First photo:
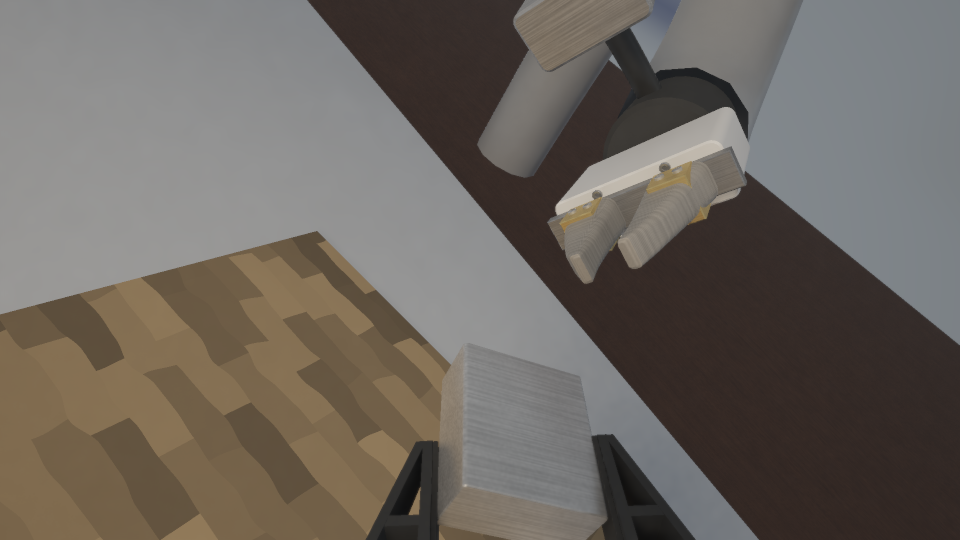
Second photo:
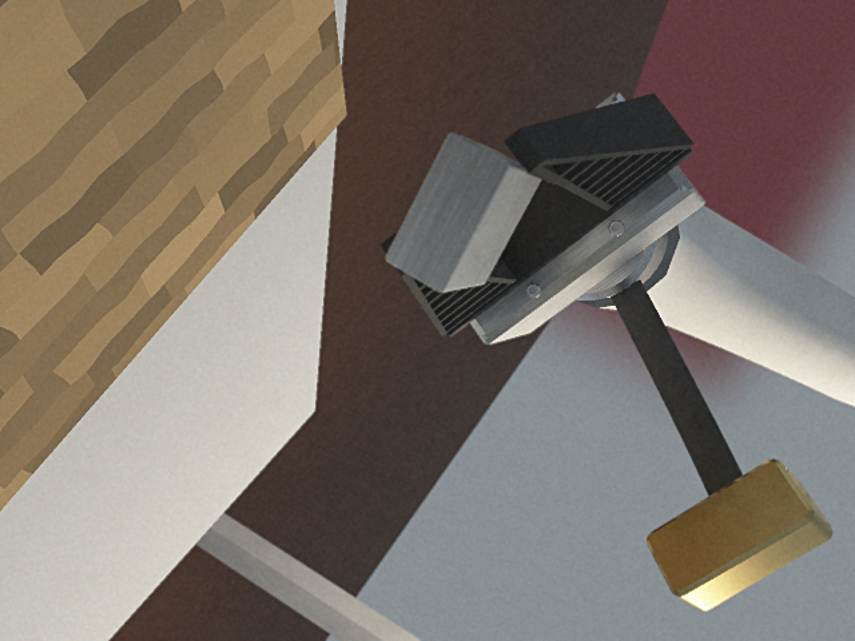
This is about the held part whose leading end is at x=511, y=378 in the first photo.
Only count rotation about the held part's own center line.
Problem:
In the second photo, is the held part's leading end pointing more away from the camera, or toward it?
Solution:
toward
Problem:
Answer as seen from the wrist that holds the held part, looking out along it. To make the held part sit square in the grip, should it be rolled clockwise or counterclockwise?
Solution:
counterclockwise
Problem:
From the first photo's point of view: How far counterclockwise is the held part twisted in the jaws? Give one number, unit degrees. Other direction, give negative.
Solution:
-24
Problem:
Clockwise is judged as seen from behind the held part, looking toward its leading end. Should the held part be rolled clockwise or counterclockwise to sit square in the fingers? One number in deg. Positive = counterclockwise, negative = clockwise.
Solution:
+24
